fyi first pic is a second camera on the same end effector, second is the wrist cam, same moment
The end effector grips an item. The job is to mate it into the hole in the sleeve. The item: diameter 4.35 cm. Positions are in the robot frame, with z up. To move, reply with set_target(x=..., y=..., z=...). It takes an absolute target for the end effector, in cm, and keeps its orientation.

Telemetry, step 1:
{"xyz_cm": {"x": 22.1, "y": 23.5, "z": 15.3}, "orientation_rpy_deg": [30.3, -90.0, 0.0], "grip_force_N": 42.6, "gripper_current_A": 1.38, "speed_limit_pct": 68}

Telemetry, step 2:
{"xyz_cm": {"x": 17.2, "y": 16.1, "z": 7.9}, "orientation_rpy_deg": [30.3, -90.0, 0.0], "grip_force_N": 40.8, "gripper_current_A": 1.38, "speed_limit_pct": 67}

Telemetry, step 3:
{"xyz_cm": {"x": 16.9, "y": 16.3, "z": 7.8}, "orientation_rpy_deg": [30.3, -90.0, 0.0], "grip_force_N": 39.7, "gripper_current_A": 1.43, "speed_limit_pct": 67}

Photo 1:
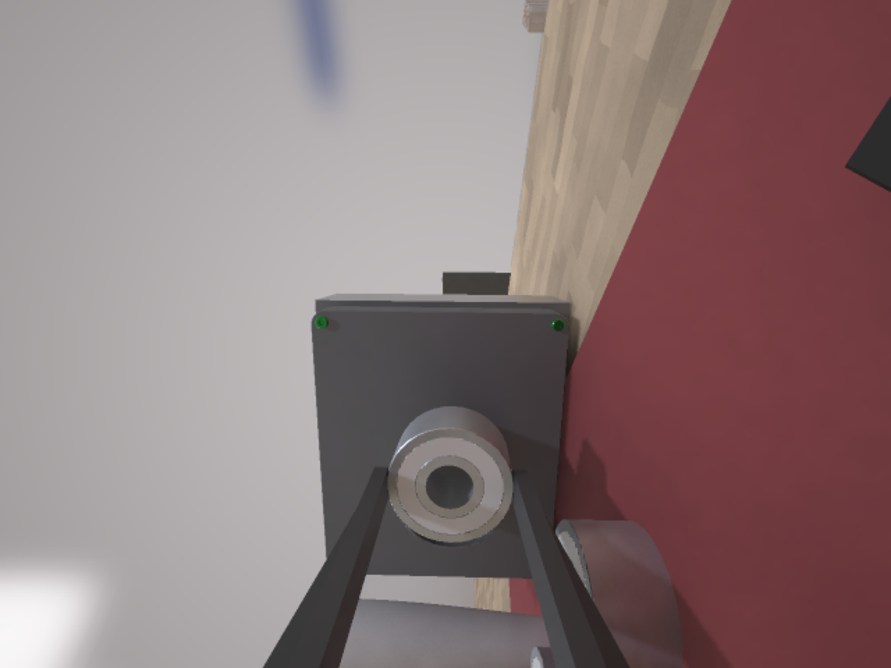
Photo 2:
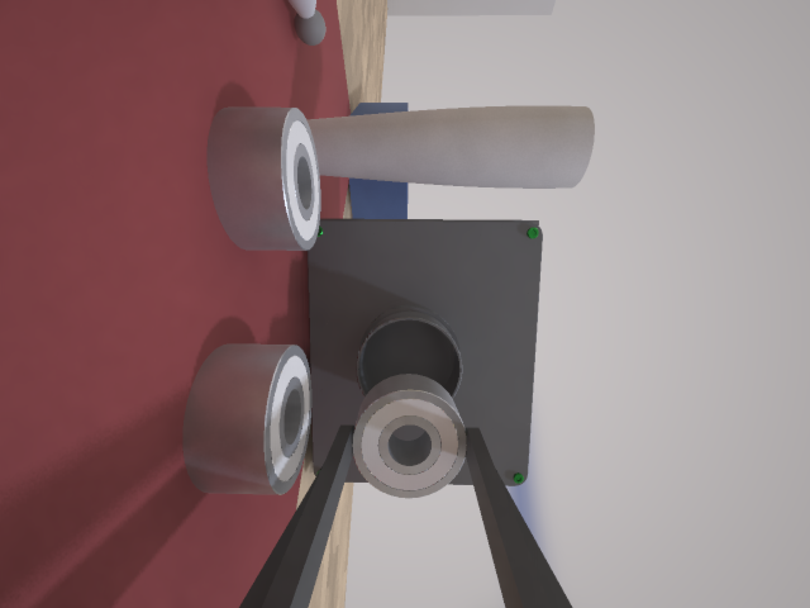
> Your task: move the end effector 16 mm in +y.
set_target(x=16.9, y=17.9, z=7.8)

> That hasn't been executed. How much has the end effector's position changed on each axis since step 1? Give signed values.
{"x": -5.2, "y": -7.2, "z": -7.5}
